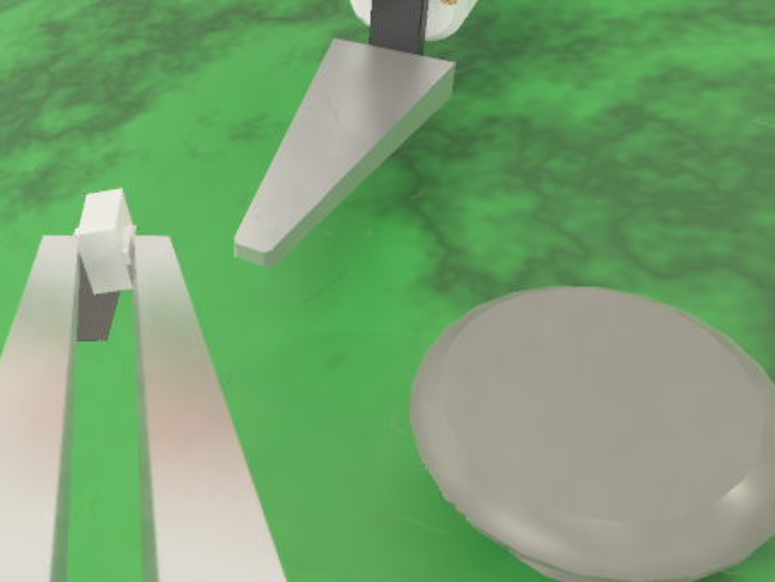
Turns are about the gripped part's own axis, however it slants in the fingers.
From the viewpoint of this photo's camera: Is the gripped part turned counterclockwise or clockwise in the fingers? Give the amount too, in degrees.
15 degrees counterclockwise

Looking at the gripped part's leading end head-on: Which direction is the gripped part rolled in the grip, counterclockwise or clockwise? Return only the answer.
Clockwise

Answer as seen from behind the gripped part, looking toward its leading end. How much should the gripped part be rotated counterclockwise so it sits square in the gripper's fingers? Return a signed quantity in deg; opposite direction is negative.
-15

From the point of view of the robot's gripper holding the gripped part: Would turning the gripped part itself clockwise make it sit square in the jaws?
Yes
